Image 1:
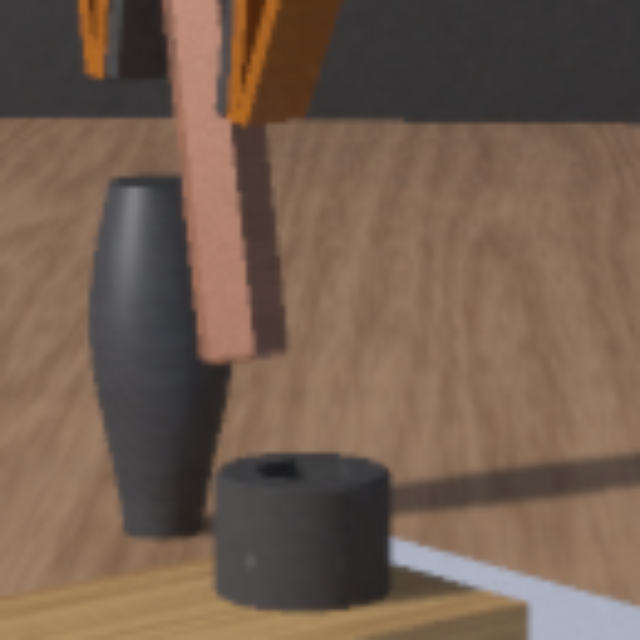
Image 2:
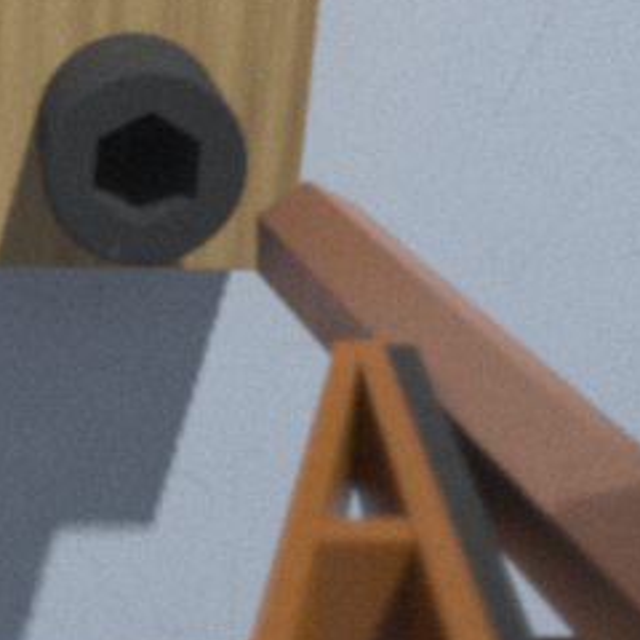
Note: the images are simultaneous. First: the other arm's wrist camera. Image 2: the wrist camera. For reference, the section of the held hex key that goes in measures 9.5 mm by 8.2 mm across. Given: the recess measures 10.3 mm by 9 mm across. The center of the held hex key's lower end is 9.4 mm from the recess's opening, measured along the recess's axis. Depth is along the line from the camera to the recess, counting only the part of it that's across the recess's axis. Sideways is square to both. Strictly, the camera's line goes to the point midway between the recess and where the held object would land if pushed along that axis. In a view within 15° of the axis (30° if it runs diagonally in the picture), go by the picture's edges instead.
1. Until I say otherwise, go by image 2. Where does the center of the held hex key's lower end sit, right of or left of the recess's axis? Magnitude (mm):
9 mm right
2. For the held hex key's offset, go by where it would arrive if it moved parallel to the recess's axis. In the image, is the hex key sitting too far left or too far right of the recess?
Right
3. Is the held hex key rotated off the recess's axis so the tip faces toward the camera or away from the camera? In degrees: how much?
5 degrees toward
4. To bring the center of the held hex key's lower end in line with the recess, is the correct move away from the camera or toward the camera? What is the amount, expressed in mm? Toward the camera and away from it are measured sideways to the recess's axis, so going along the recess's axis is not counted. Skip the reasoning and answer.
7 mm toward
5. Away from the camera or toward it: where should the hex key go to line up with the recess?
Toward it
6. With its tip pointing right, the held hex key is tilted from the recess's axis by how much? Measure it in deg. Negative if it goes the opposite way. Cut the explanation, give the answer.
-8
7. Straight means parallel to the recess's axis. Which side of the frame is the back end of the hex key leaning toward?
Right
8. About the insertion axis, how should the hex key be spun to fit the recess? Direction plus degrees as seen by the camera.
CW 5°
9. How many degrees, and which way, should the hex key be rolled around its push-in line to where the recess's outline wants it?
5° clockwise.
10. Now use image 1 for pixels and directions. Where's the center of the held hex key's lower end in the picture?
(245, 359)
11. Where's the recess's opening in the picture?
(303, 469)
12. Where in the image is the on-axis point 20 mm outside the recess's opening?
(303, 271)
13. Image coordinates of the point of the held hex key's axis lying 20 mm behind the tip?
(224, 162)
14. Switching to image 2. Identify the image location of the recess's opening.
(146, 169)
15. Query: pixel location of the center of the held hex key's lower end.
(302, 233)
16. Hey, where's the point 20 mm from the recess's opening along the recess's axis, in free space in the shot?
(183, 269)
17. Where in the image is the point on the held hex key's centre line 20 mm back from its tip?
(425, 354)
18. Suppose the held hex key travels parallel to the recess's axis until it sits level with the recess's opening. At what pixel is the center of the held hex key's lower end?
(275, 190)
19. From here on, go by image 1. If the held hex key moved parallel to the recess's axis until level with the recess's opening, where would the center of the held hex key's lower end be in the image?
(245, 449)
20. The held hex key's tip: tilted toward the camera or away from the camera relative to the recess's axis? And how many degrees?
7 degrees toward
